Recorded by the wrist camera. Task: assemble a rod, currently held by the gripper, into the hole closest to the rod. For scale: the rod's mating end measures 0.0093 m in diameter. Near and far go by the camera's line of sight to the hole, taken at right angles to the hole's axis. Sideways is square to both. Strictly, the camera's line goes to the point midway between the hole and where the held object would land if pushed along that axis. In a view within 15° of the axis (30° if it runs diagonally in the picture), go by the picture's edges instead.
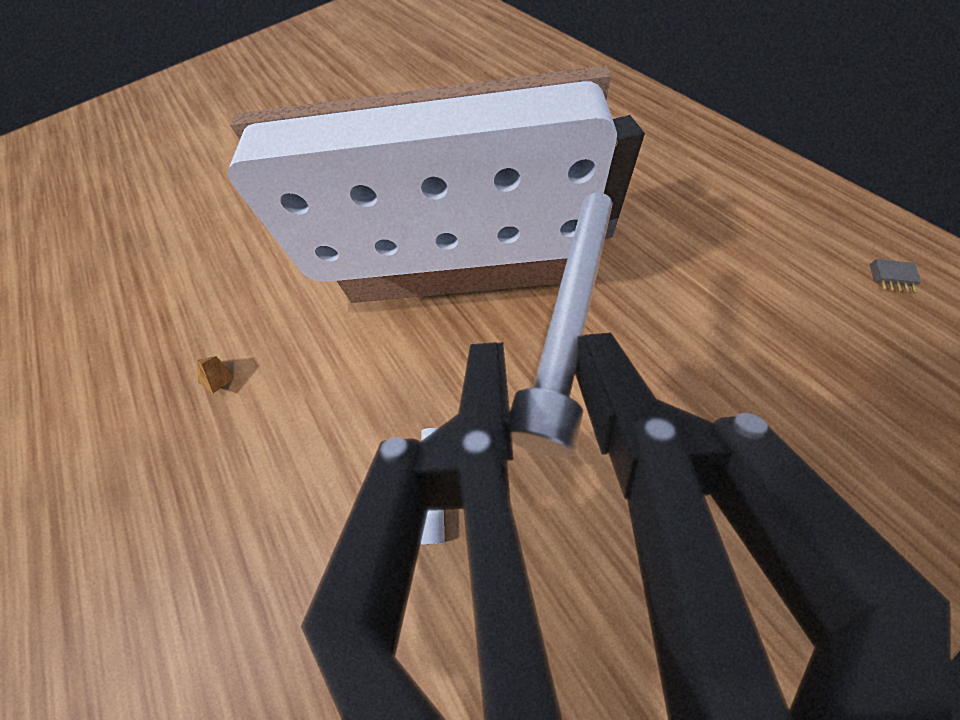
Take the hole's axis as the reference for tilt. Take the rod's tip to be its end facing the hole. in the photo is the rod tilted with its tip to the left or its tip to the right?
right
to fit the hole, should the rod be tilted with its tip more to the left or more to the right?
left
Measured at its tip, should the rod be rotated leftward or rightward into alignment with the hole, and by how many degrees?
Leftward, 19°
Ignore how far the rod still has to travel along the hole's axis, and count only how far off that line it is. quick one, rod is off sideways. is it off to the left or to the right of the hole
to the right
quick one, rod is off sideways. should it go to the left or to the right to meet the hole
to the left
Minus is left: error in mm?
2 mm
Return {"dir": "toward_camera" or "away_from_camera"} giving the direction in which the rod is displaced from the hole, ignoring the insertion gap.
{"dir": "toward_camera"}
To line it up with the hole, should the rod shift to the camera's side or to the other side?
the other side
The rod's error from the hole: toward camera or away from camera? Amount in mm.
Toward camera, 5 mm.
